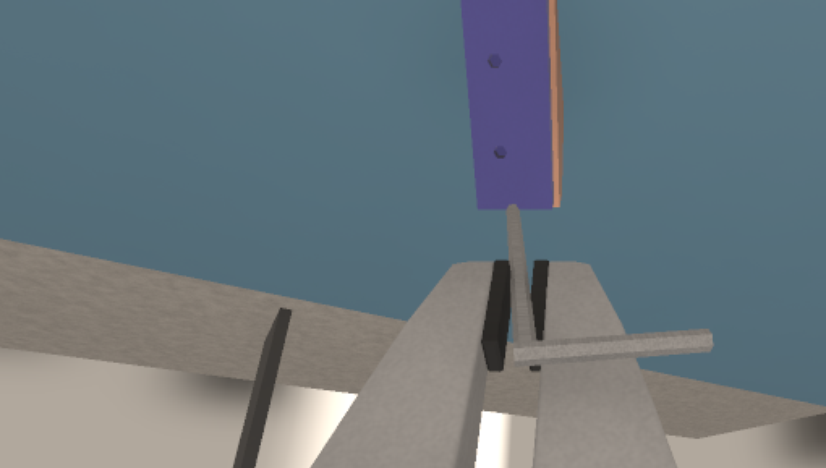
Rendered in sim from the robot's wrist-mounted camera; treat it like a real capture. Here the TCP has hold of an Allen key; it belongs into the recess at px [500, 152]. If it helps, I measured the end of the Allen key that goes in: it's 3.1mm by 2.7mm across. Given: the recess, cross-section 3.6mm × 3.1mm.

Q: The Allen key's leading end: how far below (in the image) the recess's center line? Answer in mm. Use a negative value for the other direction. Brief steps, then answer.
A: Leading end at [512, 209], recess at [500, 152]
Gap along the axis ≈ 26.7 mm
Pushed straight in, it lands at [524, 184]
Its miss has a component of 32.2 px toward the bottom of the picture
Scale that way ≈ 3.57 px/mm
Offset = 32.2 / 3.57 = 9.0 mm
Final answer: 9.0

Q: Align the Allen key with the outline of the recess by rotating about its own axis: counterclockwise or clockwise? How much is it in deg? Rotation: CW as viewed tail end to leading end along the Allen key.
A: Hard to tell from this view: somewhere between 4 degrees clockwise and 30 degrees counterclockwise. A closer look or another angle would help.

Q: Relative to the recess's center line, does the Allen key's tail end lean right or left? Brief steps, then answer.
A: Leading end at [512, 209]
50 mm back along its center line: [520, 291]
If it were straight, that would be at [473, 293]
The difference has a component of 46.9 px right
At about 6.24 px/mm, that's 46.9 / 6.24 = 7.5 mm
Its tail end leans asin(7.5 / 50) = 9° that way, so its leading end points left
Final answer: right

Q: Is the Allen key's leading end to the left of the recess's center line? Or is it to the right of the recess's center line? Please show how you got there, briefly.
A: Leading end at [512, 209], recess at [500, 152]
Gap along the axis ≈ 26.7 mm
Pushed straight in, it lands at [524, 184]
Its miss has a component of 23.0 px right
Scale that way ≈ 3.56 px/mm
Offset = 23.0 / 3.56 = 6.5 mm
Final answer: right

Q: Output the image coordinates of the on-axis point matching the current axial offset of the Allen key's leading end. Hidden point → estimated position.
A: [483, 172]
